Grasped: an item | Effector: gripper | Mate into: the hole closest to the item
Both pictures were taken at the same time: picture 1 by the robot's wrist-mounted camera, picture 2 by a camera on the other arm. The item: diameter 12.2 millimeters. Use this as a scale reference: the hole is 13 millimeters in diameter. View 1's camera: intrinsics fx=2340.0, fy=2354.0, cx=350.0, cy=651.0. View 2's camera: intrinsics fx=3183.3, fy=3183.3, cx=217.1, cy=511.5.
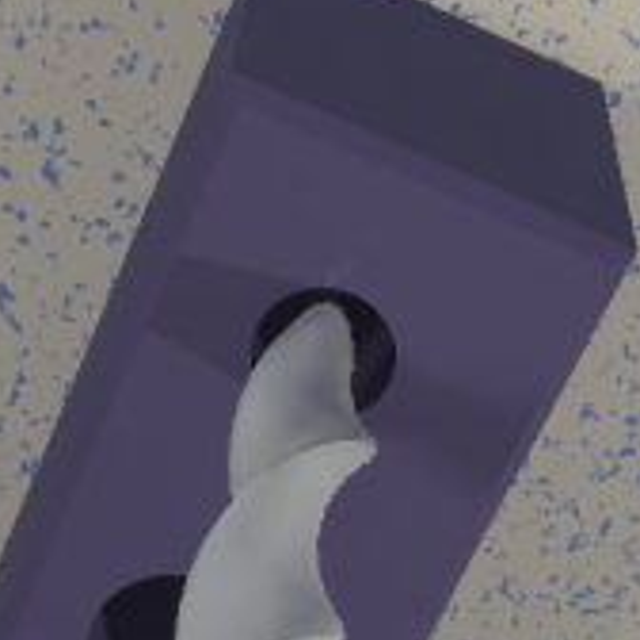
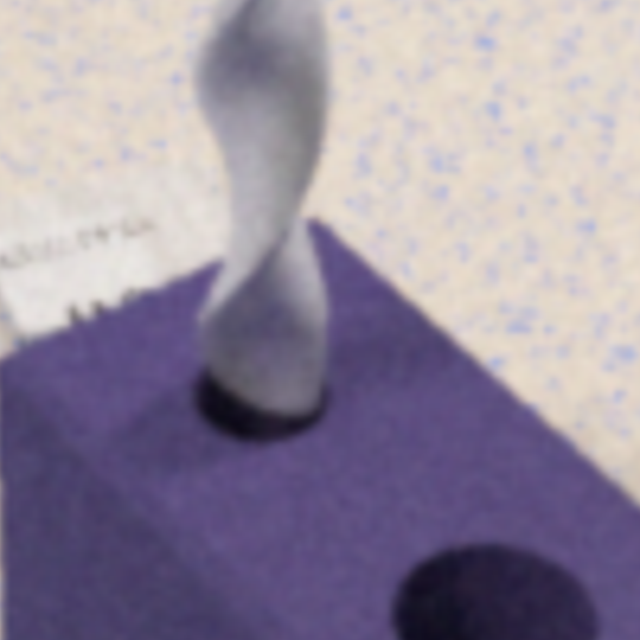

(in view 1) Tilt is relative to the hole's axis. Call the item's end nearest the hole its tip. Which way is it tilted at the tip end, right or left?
right
